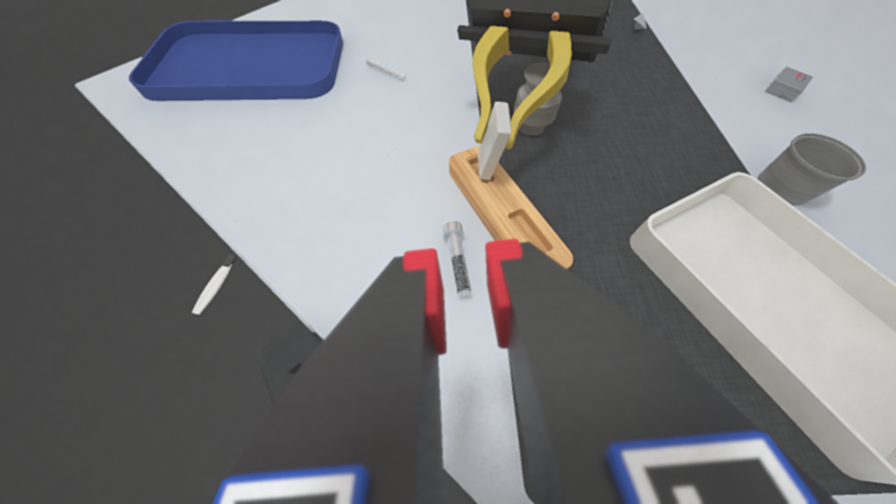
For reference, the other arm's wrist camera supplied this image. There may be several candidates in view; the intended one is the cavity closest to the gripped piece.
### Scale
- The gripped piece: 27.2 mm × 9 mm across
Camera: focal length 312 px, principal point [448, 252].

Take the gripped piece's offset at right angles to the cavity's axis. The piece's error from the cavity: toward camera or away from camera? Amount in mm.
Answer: Toward camera, 2.1 mm.

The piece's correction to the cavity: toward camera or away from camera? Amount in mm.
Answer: Away from camera, 2.1 mm.

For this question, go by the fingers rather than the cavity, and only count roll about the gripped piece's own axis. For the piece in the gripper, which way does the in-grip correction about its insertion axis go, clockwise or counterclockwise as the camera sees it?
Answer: clockwise

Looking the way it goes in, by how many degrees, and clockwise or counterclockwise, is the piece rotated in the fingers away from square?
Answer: It's rotated 23.5° counterclockwise away from square.

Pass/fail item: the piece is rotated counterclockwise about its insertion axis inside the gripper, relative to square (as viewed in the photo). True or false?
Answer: True

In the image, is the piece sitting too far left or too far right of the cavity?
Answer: Right

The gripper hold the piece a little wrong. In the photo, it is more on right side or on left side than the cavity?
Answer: Right side

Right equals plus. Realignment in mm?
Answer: -1.4 mm

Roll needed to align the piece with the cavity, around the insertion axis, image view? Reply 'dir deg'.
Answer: ccw 25.7

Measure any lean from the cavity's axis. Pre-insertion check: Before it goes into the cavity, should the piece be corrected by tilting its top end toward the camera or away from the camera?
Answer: Its top end should be tilted 5.0° away from the camera.

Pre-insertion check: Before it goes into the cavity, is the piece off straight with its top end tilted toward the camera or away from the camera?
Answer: Its top end is tilted 5.0° toward the camera.

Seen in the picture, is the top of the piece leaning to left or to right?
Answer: right

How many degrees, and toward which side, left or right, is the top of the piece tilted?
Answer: 8.8 degrees, right

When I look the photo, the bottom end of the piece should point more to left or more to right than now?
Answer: right
